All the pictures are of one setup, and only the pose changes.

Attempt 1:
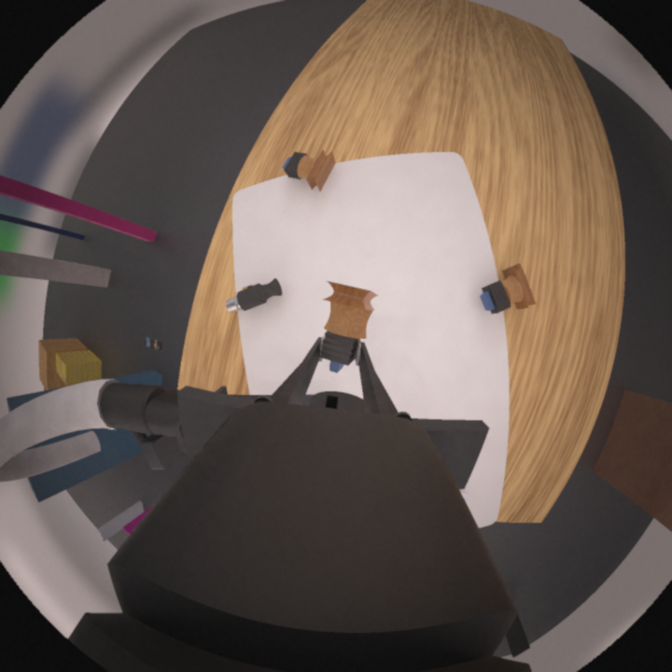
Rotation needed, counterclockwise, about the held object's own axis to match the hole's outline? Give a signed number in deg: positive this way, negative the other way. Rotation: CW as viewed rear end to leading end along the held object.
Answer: +13

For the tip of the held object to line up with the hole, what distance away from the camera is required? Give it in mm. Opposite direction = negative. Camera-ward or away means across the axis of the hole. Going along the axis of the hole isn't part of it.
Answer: -2.2
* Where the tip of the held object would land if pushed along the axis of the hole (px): (330, 400)
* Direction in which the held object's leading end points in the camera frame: [-0.23, 0.96, 0.15]

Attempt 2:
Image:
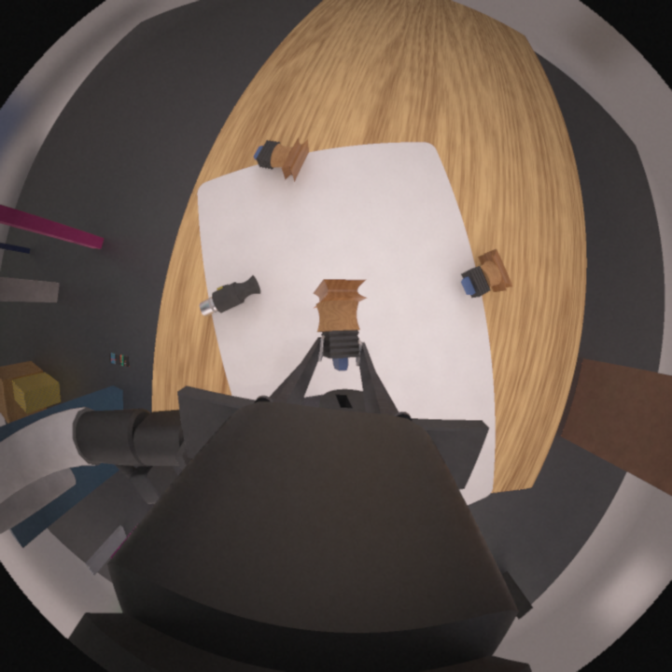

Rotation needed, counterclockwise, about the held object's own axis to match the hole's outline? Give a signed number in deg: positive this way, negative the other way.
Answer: -3

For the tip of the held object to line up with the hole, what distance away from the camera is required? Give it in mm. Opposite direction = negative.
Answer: -6.9
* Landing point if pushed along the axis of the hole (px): (337, 396)
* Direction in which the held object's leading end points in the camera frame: [0.05, 1.00, -0.01]

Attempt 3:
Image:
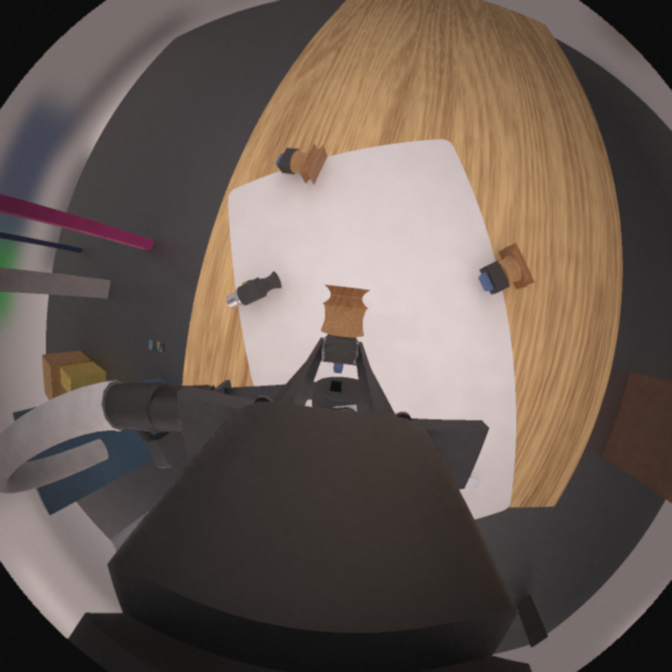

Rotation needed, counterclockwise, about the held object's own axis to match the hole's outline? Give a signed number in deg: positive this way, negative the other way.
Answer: 0

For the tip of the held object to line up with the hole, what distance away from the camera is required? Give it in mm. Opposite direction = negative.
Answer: 0.0
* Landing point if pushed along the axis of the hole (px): (336, 386)
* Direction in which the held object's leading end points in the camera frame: [-0.11, 0.98, 0.17]

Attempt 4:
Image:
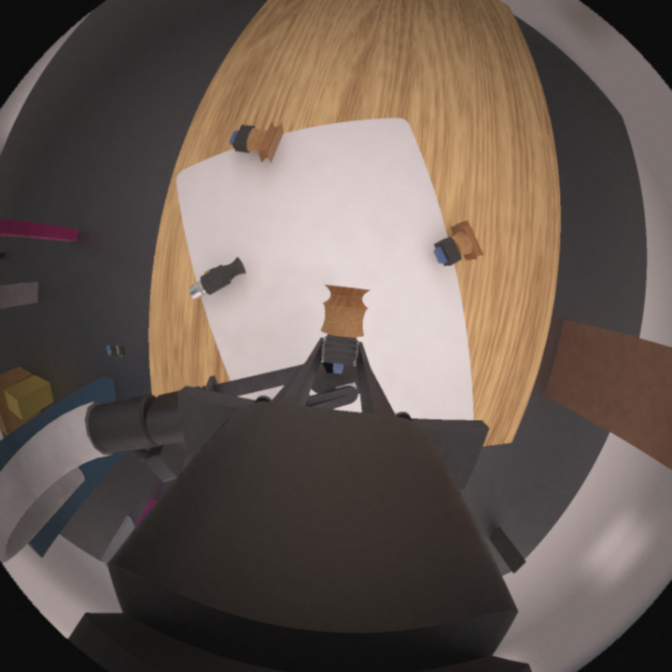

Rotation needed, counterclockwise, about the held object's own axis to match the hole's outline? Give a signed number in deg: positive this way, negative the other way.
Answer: +17

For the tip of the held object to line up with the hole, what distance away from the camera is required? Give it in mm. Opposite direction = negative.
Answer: +21.6
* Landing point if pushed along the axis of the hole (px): (337, 379)
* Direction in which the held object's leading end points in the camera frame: [-0.11, 0.98, 0.17]

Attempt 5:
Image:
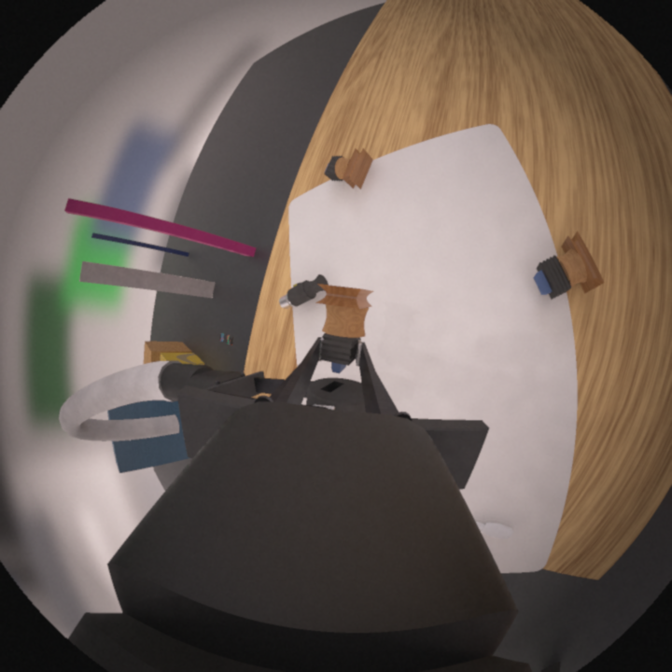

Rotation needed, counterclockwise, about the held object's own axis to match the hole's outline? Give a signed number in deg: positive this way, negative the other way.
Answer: -10

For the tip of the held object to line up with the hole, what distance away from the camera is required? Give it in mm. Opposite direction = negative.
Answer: -6.3
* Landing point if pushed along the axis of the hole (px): (337, 383)
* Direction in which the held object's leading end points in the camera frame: [-0.12, 0.98, 0.18]
